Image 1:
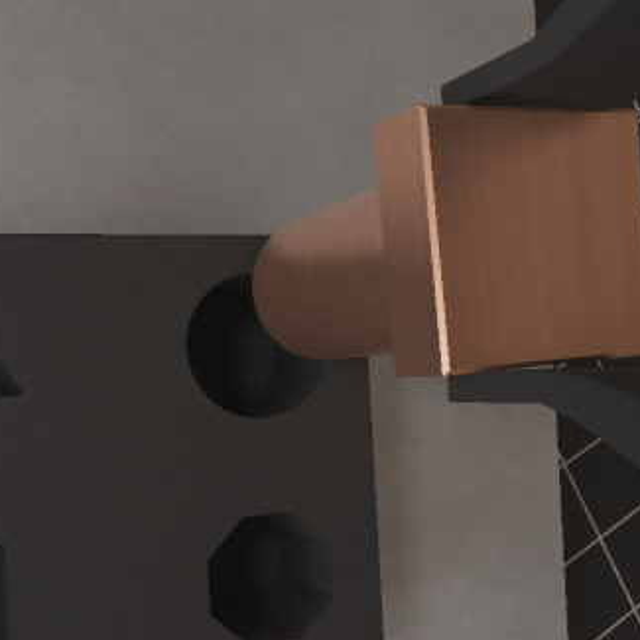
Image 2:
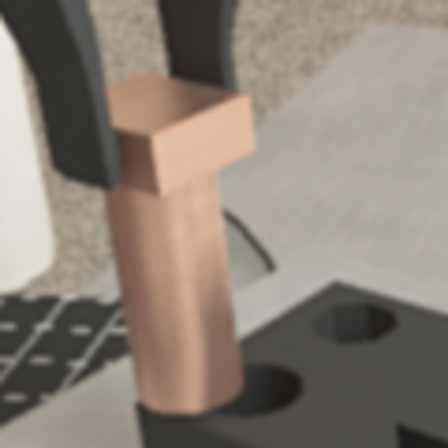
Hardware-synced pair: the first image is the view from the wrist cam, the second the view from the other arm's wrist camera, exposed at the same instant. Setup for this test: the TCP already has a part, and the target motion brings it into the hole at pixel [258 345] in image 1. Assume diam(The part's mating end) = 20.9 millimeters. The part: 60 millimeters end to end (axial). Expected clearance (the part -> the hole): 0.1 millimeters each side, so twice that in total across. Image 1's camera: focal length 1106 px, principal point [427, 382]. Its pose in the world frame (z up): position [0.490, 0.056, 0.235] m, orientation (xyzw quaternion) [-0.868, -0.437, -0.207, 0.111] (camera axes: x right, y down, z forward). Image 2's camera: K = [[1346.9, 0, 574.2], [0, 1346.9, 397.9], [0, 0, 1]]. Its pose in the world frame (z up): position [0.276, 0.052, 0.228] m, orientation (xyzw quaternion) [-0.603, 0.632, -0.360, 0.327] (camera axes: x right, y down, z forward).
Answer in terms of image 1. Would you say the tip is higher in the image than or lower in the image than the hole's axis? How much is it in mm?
6.4 mm higher
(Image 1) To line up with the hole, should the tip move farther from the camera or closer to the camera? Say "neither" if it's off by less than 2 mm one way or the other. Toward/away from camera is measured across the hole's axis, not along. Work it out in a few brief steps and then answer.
Image 1: tip at [321, 288], hole at [258, 345]
Image 2: tip at [190, 385], hole at [252, 389]
Let g be the gap along the axis, d the offset away from image 1's camera, and s the offset downward in image 1
s ≈ -6.4 mm
In image 1 it looks 10.0 mm out along the axis: 0.32 g + 0.95 d + 0.06 s = 10.0
In image 2 it looks 2.3 mm out along the axis: 0.86 g + 0.3 d + 0.41 s = 2.3
Solving: g = 2.2 mm, d = 10.2 mm
Answer: closer
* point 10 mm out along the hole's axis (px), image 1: [282, 342]
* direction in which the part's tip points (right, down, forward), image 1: [-0.46, 0.01, 0.89]
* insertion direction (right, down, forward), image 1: [-0.46, 0.01, 0.89]
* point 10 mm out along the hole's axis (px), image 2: [247, 347]
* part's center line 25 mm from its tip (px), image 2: [173, 275]
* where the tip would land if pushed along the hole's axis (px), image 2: [191, 394]
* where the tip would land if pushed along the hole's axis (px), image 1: [315, 289]
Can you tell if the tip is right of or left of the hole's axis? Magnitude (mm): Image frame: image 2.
12.1 mm left
